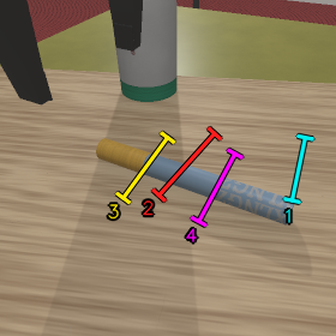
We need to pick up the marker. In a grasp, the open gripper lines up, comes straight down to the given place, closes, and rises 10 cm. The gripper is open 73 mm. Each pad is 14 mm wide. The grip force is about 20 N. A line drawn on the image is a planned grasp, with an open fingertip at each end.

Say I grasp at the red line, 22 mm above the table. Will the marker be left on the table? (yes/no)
yes
